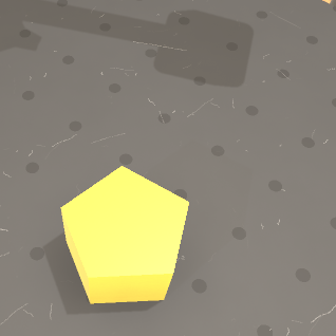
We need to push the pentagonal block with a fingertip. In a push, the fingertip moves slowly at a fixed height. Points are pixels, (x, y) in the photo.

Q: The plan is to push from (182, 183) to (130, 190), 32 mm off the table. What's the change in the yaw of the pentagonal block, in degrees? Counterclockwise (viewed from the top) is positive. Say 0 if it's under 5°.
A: 22
